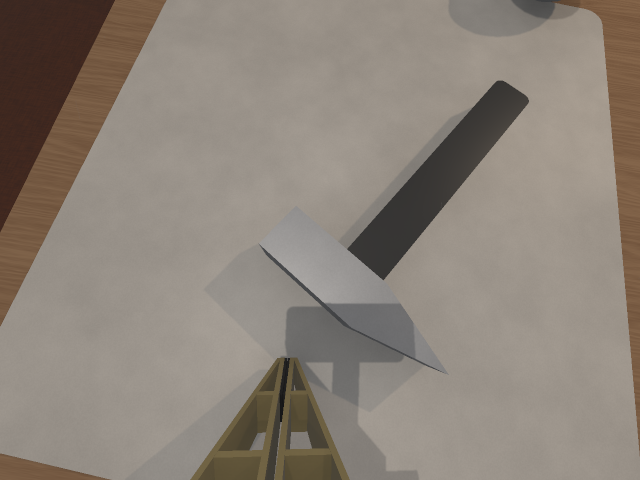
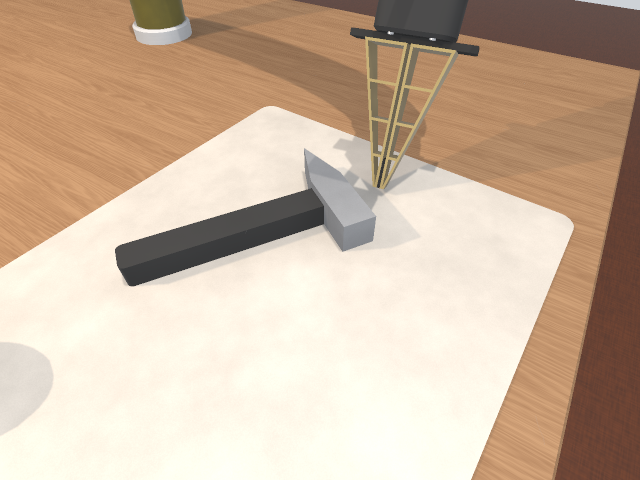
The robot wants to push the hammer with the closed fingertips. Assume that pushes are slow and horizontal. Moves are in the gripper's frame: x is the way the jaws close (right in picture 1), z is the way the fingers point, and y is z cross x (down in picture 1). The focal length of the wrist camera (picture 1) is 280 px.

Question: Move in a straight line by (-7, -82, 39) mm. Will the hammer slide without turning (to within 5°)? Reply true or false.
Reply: false

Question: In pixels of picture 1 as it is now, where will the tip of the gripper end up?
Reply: (280, 213)

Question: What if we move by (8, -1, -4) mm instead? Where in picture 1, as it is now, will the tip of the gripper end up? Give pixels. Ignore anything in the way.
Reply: (302, 372)
